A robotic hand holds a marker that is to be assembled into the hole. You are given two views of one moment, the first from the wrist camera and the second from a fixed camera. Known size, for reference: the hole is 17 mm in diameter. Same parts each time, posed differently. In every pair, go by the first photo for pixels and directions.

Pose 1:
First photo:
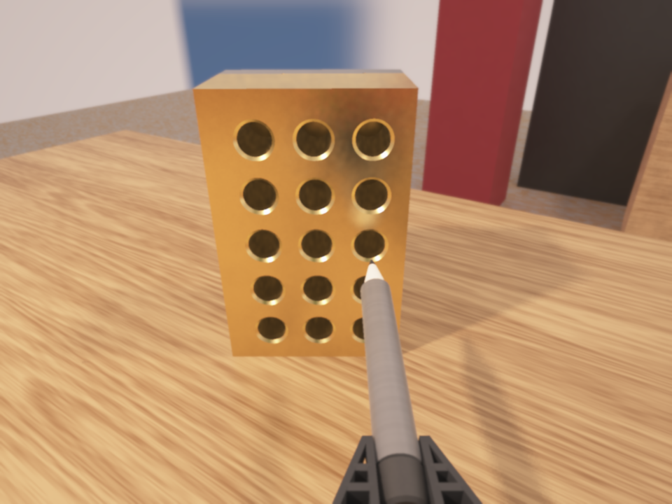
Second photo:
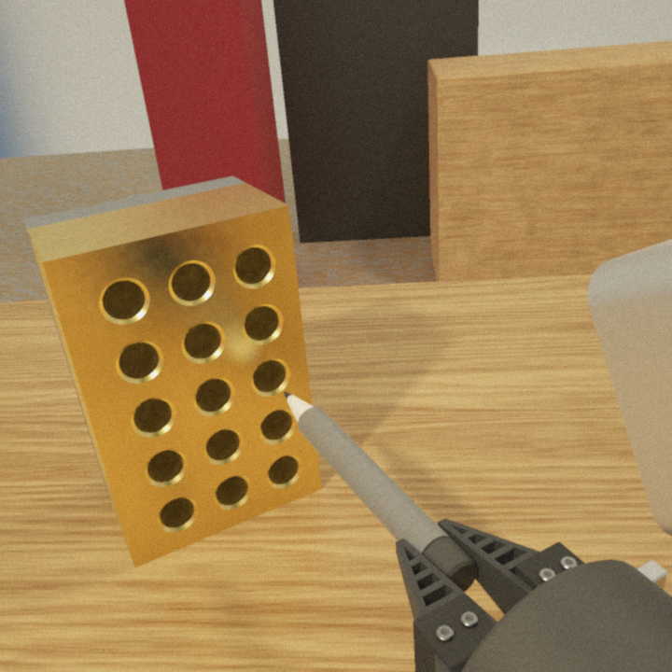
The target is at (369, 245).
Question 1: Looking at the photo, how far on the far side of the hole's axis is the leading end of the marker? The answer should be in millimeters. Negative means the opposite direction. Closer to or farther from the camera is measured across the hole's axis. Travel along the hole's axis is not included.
0.0

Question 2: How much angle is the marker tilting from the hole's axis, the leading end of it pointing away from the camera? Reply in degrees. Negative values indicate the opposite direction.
0.0

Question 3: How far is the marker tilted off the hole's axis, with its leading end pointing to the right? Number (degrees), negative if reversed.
0.0

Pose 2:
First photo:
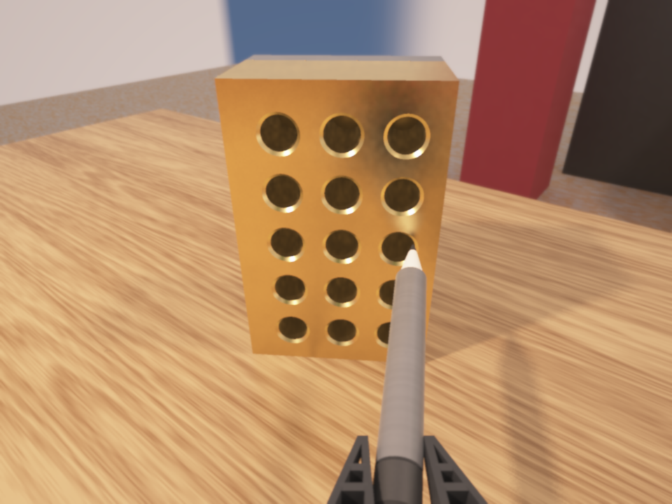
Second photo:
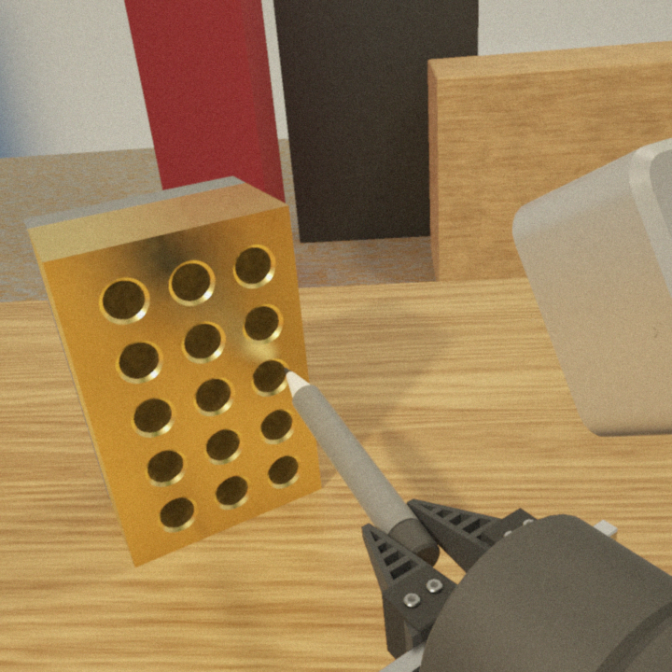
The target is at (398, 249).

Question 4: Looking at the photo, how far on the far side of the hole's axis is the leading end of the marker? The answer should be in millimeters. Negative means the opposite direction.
-2.8

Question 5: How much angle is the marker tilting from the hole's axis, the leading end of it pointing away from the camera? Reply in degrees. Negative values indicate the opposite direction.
-1.9

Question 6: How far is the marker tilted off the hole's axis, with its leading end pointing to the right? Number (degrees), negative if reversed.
+5.3

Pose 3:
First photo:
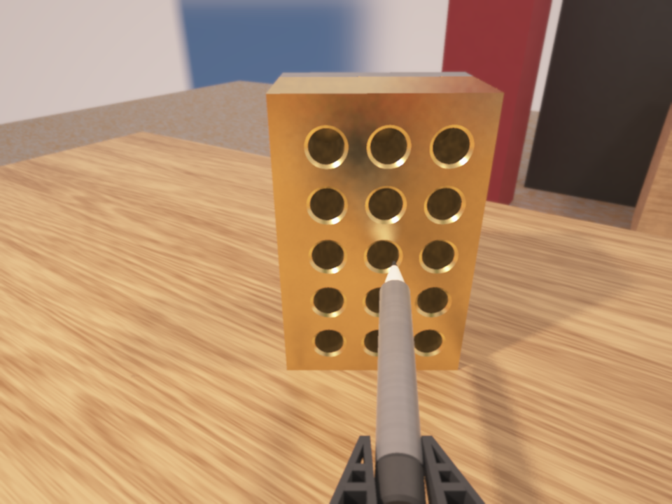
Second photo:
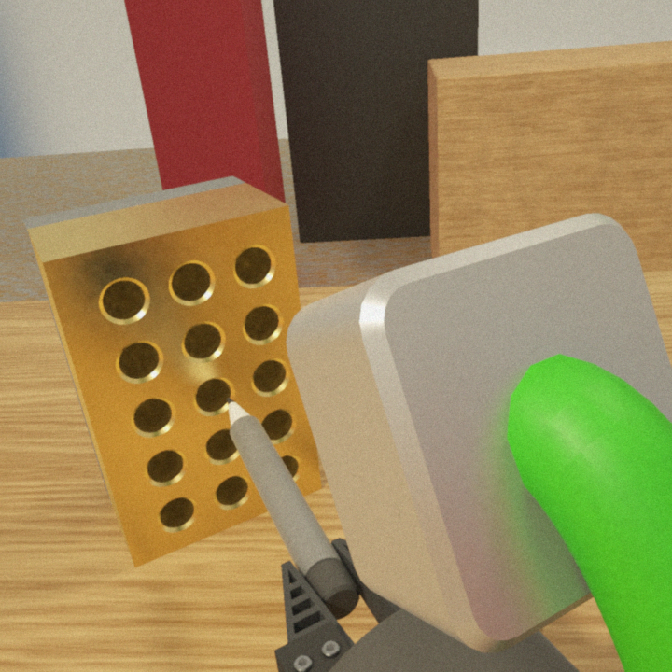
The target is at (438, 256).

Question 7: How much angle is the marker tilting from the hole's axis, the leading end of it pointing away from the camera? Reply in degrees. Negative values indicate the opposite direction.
+2.2

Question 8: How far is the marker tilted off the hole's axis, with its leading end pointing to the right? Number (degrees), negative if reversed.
+5.1
